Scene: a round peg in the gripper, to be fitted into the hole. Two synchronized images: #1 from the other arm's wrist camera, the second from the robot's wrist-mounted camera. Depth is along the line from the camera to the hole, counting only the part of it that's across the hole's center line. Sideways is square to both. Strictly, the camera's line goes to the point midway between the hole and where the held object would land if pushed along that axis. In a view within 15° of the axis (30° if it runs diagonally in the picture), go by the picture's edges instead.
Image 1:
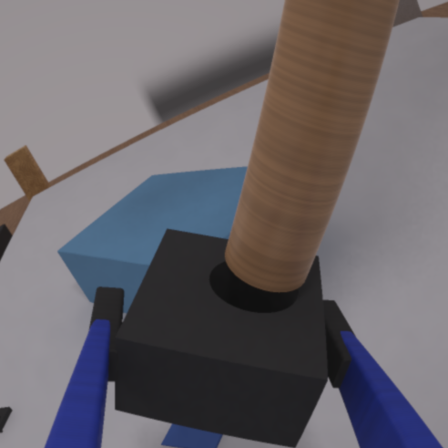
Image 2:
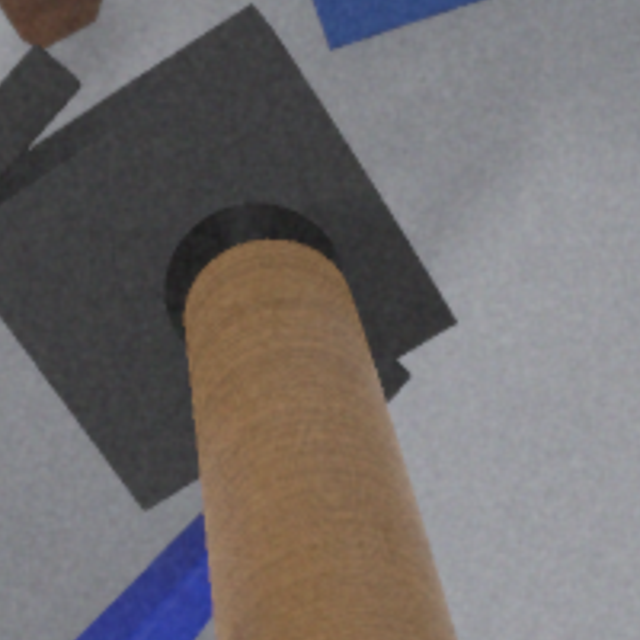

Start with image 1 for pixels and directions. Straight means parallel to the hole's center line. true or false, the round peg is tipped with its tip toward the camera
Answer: false
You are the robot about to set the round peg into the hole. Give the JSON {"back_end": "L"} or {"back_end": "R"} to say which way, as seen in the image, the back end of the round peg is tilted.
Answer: {"back_end": "R"}
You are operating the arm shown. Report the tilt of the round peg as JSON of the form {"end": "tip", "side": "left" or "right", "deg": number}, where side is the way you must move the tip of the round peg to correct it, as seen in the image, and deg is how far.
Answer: {"end": "tip", "side": "right", "deg": 5.7}
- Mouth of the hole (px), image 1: (254, 283)
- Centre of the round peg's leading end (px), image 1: (266, 262)
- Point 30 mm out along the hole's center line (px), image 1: (274, 180)
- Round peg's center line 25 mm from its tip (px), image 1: (294, 179)
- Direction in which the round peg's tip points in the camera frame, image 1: [-0.09, 0.77, 0.63]
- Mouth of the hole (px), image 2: (255, 290)
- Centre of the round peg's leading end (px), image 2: (269, 317)
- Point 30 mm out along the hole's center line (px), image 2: (279, 365)
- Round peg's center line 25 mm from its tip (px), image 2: (288, 406)
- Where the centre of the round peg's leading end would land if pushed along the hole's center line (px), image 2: (264, 301)
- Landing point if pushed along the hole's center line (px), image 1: (261, 284)
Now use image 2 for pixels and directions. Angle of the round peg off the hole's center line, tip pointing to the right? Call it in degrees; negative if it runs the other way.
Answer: 2.5
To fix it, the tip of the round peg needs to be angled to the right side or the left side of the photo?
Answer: It needs to be angled to the left side.
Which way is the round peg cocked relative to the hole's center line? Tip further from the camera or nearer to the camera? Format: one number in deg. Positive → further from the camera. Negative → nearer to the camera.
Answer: -6.3
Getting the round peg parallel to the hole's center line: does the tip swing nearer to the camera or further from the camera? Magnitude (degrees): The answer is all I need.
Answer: 6.3° further
